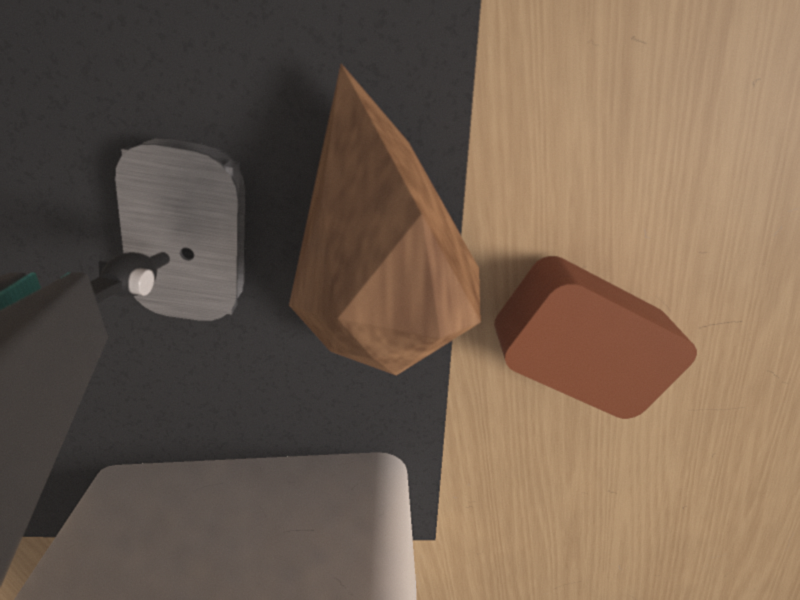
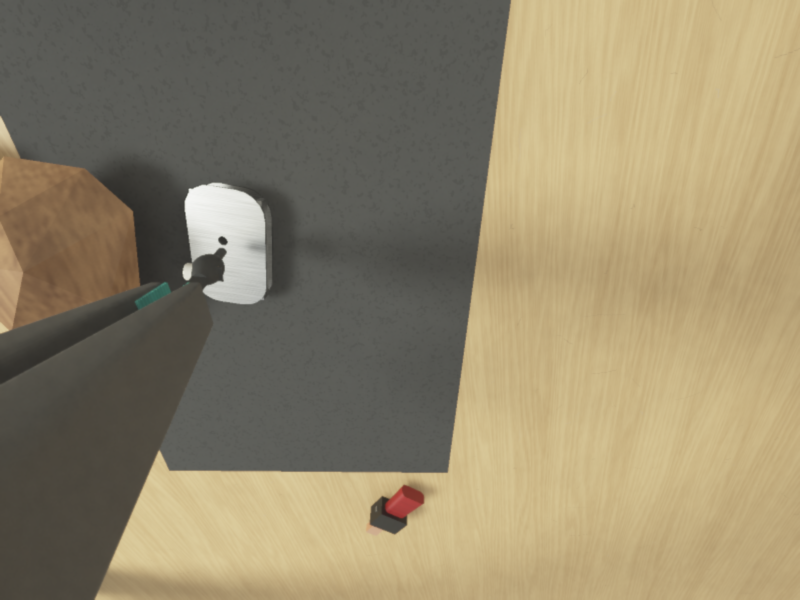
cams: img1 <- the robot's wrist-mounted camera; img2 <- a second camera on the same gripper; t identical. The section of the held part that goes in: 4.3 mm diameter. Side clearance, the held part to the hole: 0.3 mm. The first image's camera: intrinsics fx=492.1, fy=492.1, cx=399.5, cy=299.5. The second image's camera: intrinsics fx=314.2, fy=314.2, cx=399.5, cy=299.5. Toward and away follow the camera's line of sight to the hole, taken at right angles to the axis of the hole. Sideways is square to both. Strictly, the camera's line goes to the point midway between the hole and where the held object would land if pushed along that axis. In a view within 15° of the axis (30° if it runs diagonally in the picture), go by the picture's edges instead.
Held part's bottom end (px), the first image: (163, 258)
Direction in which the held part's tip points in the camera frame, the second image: [-0.11, -0.58, 0.81]
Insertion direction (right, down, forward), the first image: [0.00, -0.49, 0.87]
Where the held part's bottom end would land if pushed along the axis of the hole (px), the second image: (231, 245)
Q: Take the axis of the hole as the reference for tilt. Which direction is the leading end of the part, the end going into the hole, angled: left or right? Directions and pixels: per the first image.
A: right
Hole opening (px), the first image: (186, 254)
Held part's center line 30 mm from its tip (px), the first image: (101, 288)
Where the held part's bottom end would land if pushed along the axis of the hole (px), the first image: (174, 247)
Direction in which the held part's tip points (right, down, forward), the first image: [0.10, -0.34, 0.93]
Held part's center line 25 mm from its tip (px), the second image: (201, 278)
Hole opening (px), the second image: (222, 240)
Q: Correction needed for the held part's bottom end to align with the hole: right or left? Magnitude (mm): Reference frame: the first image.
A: Right, 4.3 mm
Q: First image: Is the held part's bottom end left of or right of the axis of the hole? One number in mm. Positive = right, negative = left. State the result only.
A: -4.3
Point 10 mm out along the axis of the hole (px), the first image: (175, 266)
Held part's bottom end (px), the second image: (222, 251)
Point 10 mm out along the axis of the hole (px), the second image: (212, 246)
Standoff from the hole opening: 8.8 mm
